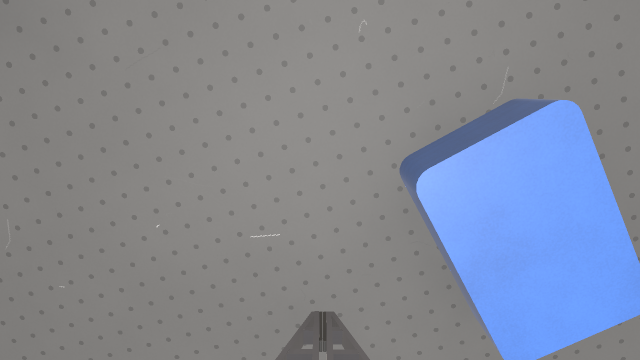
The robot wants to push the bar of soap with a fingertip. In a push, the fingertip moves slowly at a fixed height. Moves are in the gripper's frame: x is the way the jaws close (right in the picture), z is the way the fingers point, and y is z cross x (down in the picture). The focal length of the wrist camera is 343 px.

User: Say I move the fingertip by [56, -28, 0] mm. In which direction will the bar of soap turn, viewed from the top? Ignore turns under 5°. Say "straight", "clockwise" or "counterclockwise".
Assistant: straight

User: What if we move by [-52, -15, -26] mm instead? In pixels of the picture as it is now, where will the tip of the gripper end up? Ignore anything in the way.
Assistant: [145, 326]

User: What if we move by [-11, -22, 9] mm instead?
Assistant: [294, 252]

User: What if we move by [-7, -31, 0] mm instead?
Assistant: [303, 239]
